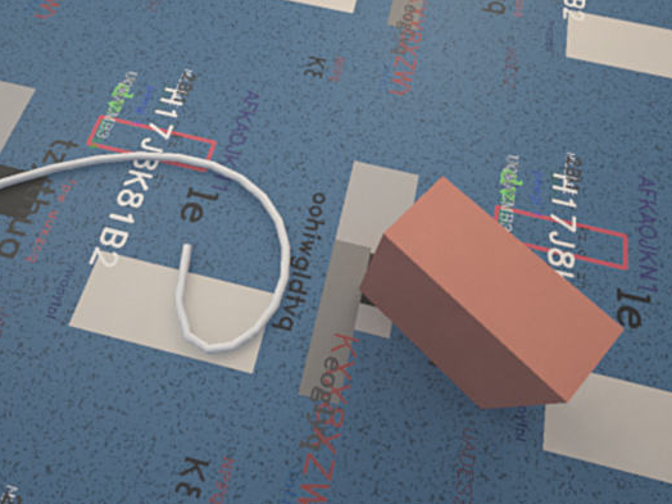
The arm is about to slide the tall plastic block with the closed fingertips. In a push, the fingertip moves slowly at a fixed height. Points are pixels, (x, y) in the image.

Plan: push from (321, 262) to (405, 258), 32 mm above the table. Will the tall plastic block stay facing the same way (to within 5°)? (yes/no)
no
